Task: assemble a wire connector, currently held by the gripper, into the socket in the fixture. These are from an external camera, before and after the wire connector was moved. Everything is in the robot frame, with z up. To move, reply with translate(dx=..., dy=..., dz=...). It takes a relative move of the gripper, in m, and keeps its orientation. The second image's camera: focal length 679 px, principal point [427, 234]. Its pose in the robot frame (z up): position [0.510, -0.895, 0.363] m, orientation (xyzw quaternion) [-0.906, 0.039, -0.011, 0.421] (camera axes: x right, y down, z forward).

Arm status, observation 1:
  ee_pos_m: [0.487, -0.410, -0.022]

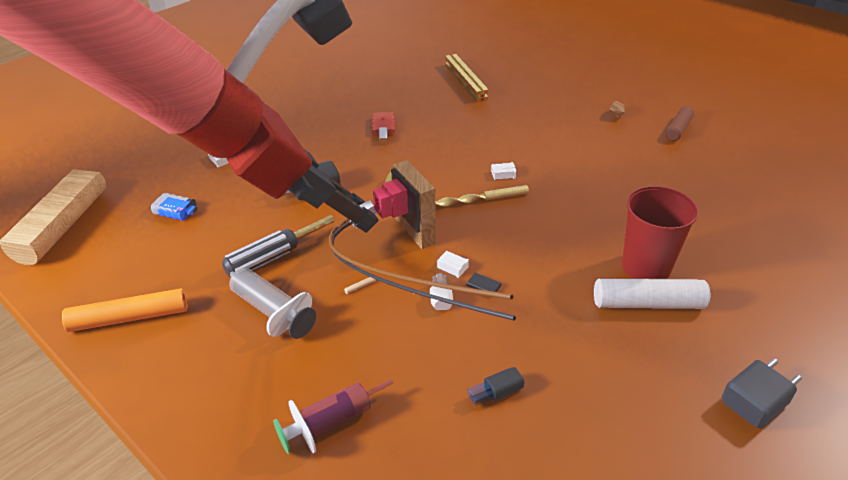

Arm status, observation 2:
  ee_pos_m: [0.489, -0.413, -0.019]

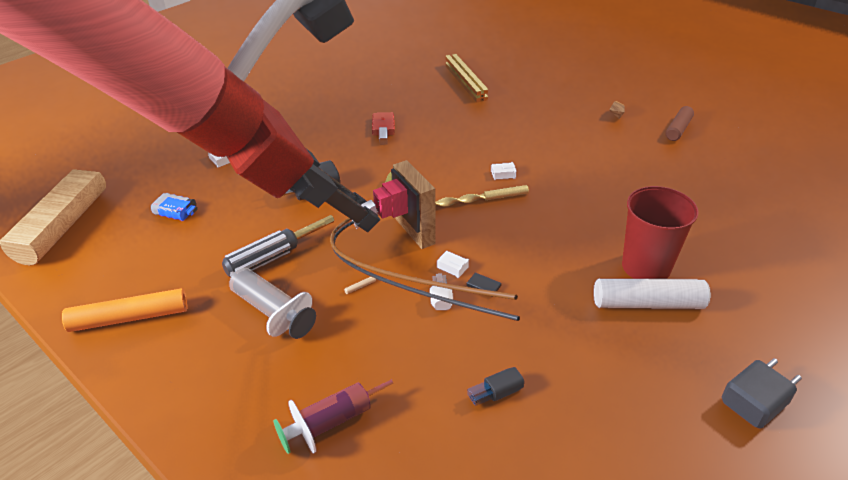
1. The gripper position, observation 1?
[0.487, -0.410, -0.022]
